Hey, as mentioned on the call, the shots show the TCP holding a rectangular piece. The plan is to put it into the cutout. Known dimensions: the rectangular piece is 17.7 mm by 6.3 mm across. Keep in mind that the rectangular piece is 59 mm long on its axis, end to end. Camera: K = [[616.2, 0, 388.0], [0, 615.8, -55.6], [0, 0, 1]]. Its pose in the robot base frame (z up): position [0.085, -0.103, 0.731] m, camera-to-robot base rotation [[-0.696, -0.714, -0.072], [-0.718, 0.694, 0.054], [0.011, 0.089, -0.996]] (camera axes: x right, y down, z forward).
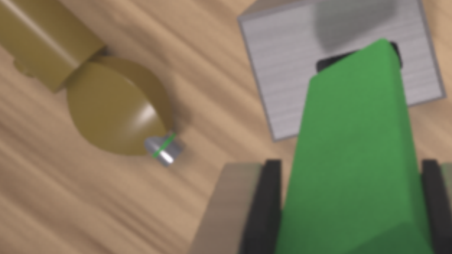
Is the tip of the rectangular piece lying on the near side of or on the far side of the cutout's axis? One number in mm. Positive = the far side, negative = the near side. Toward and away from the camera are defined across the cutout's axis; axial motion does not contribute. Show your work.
Leading end at (353, 70), cutout at (359, 65)
Gap along the axis ≈ 10.5 mm
Pushed straight in, it lands at (356, 56)
Its miss has a component of 8.7 px to the near side
Scale that way ≈ 4.6 px/mm
Offset = 8.7 / 4.6 = 1.9 mm
So: -1.9

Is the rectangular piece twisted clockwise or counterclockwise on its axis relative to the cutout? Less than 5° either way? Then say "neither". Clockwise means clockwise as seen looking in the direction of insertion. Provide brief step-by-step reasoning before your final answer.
Across its leading end, its midline runs from (314, 92) to (393, 48)
Matched to the cutout, that would run from (310, 82) to (397, 59)
So it's rolled about 15° counterclockwise
So: Counterclockwise

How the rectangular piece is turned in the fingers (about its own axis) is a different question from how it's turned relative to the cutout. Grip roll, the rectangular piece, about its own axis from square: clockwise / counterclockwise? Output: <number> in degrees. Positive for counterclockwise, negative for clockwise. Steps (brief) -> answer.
Across its leading end, its midline runs from (314, 92) to (393, 48)
Square in the fingers, that would run from (308, 70) to (398, 71)
So it's rolled about 31° counterclockwise
So: 31

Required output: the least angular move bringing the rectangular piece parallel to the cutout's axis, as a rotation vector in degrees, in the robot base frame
[1, 5, 0]

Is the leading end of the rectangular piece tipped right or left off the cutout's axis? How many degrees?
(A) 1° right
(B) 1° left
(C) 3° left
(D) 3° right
C

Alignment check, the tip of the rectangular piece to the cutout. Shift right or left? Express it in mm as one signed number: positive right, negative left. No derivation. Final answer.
0.9

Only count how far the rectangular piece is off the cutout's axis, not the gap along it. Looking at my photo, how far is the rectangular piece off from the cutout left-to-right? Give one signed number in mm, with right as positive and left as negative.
-0.9 mm

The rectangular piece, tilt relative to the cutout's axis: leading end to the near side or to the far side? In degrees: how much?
Near side, 4°

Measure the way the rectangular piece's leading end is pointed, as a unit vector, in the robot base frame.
[0.08, -0.02, -1.00]

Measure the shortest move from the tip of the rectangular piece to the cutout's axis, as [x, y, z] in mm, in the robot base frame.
[-1.9, 0.9, 0.0]

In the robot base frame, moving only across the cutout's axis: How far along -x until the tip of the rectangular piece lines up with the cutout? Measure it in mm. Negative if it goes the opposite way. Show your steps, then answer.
Move right ≈ 0.9 mm, along [-0.79, -0.61, 0.00]
Move to the far side ≈ 1.9 mm, along [-0.61, 0.79, 0.00]
x: 0.9 × -0.79 + 1.9 × -0.61 = -1.9 mm
So: 1.9

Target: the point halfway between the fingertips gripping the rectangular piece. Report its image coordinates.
(351, 205)

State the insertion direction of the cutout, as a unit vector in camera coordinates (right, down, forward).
[-0.01, -0.09, 1.00]

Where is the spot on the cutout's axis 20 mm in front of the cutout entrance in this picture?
(355, 97)

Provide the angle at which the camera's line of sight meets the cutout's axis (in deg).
16°

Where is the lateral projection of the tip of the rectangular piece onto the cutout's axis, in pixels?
(357, 80)

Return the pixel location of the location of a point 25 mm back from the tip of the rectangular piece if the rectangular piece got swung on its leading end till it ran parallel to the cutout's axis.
(346, 118)
